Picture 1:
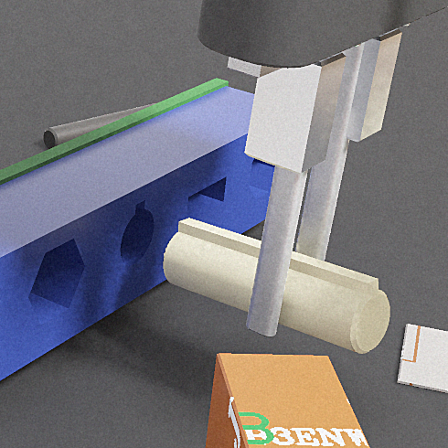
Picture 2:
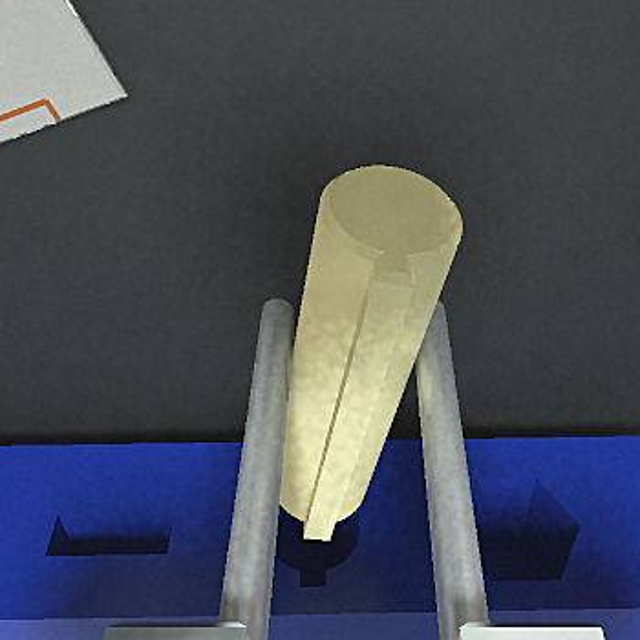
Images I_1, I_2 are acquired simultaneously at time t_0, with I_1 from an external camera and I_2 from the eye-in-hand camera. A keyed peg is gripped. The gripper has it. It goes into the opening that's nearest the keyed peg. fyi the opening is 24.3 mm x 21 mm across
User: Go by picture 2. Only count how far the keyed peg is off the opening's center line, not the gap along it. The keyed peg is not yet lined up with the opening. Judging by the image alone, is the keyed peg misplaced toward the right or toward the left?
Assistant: Toward the right
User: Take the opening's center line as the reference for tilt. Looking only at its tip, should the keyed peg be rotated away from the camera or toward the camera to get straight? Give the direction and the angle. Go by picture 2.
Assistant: Toward the camera, 7°
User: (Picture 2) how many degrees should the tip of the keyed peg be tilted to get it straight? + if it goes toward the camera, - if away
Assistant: +7°
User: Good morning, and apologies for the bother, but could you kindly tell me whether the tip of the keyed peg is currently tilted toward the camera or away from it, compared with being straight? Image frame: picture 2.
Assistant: Away
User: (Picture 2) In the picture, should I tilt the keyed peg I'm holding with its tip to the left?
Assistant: No
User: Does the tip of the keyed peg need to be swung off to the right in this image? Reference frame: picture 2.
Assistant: Yes.
